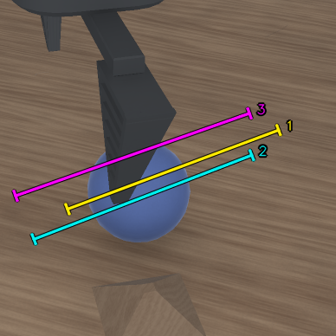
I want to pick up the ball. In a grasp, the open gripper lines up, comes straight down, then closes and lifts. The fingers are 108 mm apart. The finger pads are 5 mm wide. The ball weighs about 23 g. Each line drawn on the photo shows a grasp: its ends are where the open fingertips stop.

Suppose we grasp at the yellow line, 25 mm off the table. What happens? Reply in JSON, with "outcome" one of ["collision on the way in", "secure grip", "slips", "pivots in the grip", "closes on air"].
{"outcome": "secure grip"}
